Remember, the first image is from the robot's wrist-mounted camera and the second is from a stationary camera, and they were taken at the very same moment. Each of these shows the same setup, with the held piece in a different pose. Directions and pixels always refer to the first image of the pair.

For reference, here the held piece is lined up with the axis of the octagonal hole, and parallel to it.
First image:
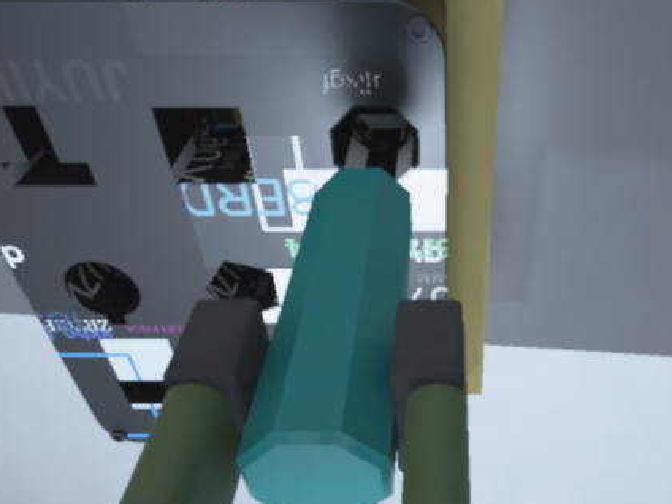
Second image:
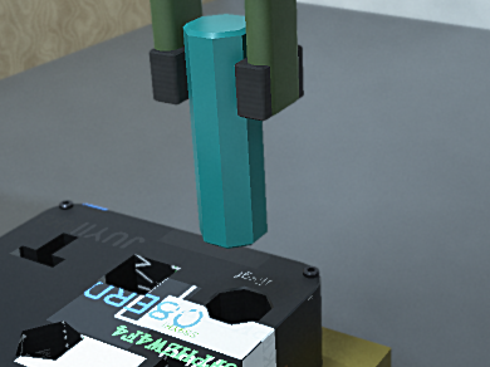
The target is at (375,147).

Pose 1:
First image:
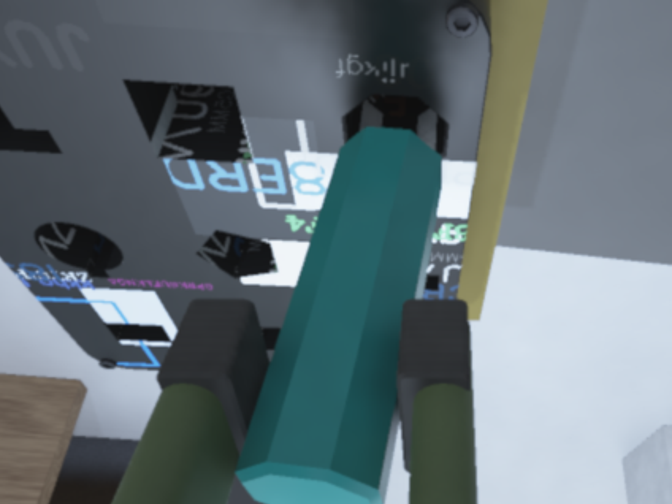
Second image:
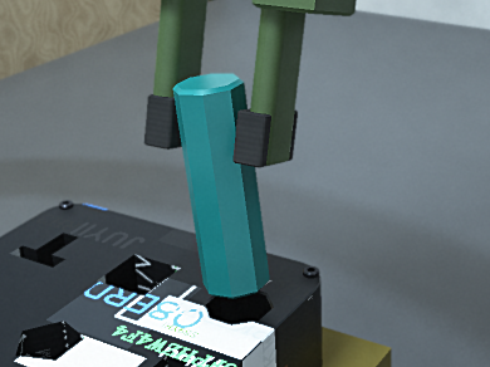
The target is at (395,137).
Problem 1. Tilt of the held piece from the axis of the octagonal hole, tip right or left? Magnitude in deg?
Right, 6 degrees
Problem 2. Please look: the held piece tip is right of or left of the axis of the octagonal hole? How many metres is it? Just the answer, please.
0.0000 m
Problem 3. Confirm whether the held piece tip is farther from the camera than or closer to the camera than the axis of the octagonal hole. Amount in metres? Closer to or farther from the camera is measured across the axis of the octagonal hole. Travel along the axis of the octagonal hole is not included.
0.0000 m
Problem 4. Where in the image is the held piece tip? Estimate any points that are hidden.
(393,163)
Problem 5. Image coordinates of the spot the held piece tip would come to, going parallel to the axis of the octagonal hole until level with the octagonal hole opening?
(395,137)

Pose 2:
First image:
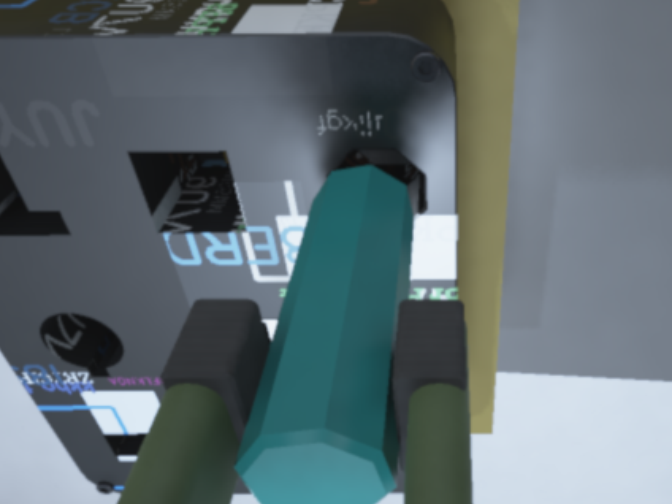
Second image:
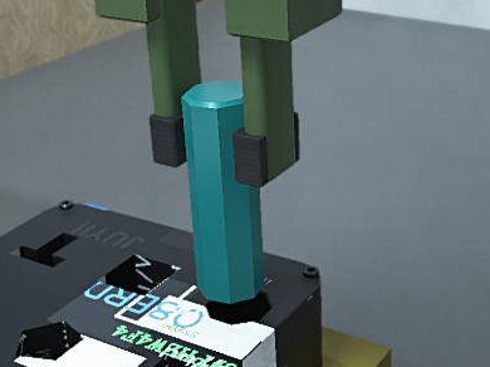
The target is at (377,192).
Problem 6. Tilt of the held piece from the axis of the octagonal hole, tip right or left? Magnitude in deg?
0 degrees
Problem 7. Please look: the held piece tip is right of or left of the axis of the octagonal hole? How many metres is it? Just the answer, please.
Left, 0.0021 m
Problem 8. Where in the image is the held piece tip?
(364,206)
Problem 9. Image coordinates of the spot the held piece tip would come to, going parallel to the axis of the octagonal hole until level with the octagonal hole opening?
(367,192)

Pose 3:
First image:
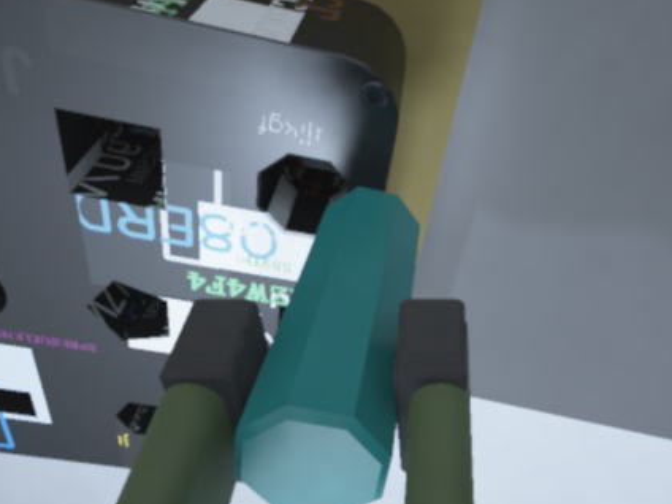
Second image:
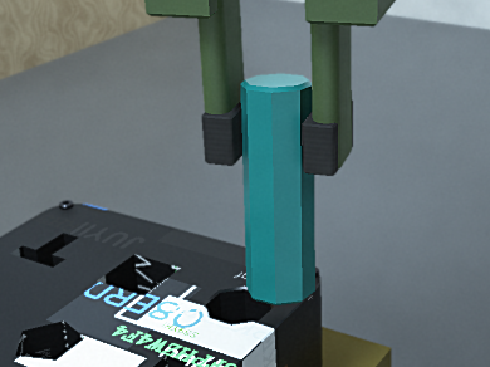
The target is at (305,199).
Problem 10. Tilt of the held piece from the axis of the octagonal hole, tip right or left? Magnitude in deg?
Right, 3 degrees
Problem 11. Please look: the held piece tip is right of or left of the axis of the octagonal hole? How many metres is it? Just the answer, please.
Right, 0.0143 m
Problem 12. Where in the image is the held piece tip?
(371,229)
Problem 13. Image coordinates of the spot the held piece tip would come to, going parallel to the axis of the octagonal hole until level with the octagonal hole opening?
(375,207)

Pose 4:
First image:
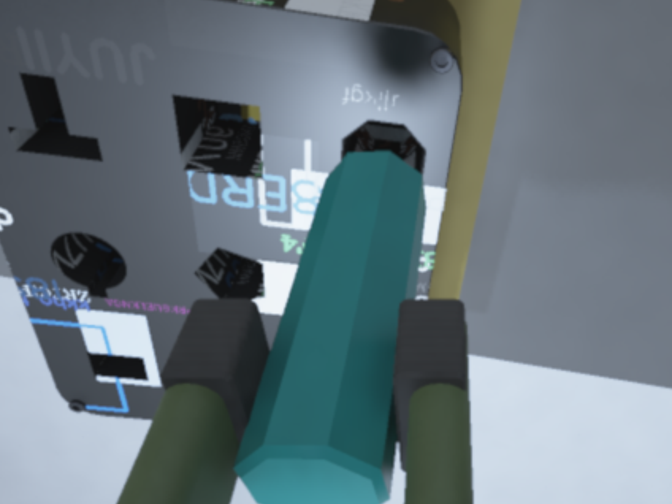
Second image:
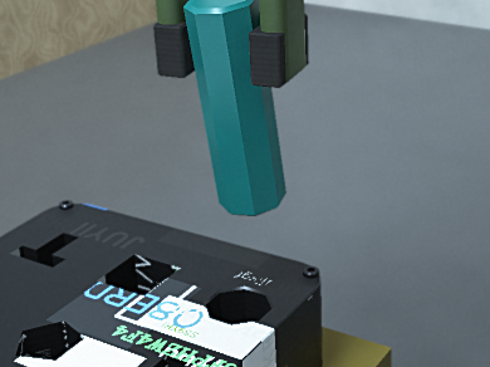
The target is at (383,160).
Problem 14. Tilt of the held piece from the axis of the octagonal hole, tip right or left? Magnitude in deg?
Right, 2 degrees
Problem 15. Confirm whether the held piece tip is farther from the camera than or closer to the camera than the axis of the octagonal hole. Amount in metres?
Closer, 0.0104 m
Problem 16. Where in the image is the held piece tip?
(377,189)
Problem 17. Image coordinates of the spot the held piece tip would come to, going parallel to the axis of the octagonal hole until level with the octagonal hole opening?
(388,119)

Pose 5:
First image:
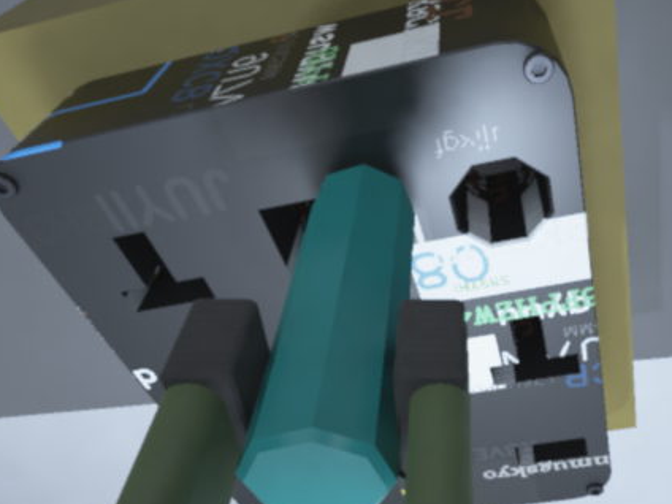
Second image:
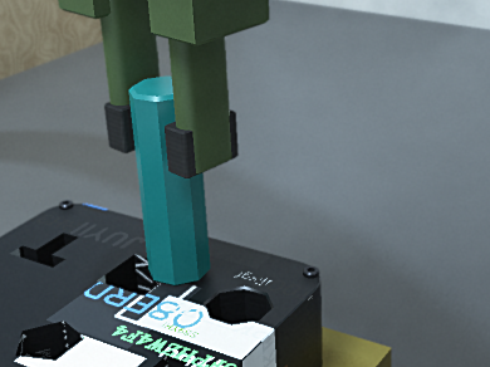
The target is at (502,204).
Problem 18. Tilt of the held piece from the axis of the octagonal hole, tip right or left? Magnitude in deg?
0 degrees
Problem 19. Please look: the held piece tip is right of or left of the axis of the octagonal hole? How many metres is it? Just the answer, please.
Left, 0.0268 m
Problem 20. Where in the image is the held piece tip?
(364,206)
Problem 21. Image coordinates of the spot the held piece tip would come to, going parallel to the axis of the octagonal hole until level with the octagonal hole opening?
(365,203)
